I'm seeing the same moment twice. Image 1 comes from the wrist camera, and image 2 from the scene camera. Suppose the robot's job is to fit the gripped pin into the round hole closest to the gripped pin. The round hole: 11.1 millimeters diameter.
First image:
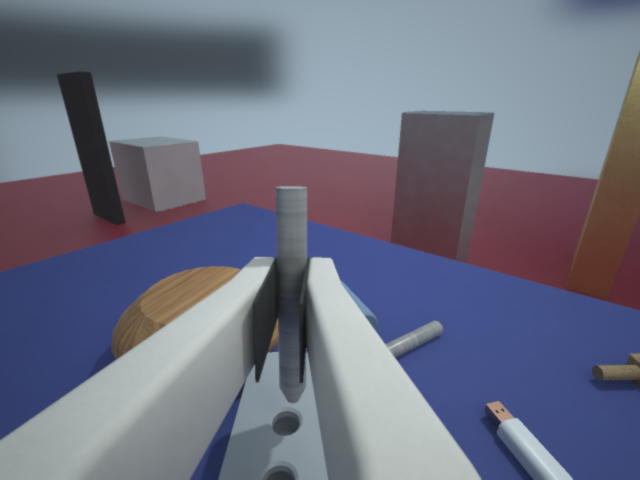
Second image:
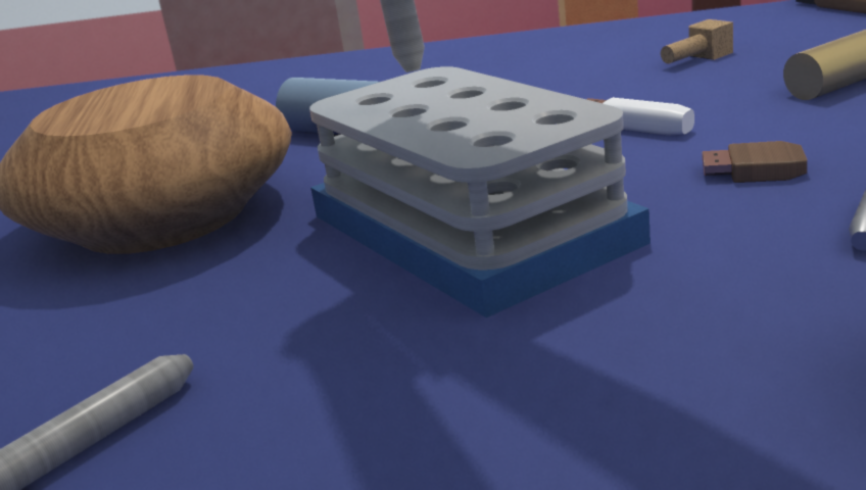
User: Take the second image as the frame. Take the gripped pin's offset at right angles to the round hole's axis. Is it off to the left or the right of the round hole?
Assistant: right
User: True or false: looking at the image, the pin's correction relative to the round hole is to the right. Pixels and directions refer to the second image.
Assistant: False
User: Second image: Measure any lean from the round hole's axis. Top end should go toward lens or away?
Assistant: toward
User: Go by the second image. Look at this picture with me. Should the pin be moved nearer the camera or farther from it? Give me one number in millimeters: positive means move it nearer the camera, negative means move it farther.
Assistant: +1.1 mm
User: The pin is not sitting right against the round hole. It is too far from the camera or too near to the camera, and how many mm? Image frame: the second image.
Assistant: Too far from the camera, by 1.1 mm.
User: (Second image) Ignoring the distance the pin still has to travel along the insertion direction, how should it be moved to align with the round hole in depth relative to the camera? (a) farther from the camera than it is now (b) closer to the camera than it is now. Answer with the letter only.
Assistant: b
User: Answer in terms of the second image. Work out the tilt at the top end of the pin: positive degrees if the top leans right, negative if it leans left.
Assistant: -5°
